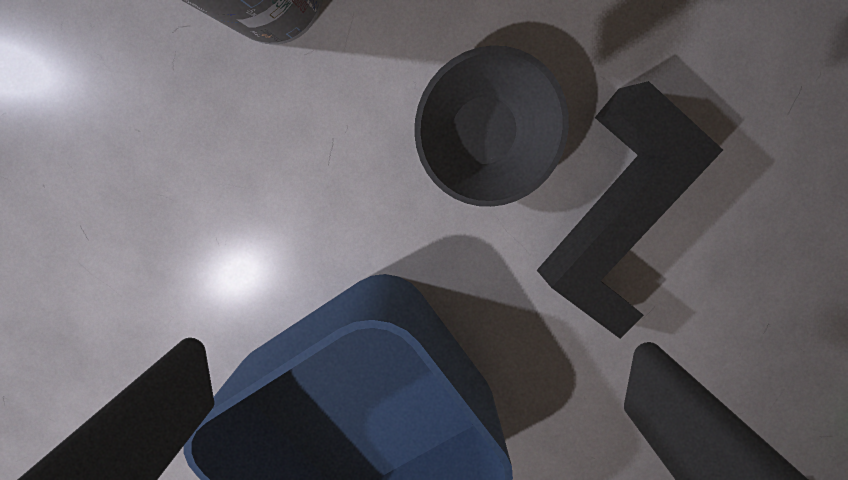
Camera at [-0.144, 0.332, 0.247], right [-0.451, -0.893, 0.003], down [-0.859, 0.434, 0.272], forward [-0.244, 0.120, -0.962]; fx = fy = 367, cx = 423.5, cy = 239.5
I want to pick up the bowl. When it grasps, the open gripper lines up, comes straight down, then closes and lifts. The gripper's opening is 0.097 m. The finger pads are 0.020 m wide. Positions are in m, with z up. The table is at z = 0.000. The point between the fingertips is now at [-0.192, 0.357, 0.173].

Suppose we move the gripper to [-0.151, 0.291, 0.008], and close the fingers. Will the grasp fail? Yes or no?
No

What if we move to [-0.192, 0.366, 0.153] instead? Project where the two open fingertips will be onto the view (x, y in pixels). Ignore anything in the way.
[226, 341] and [560, 345]

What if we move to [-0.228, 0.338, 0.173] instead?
[360, 453] and [743, 456]
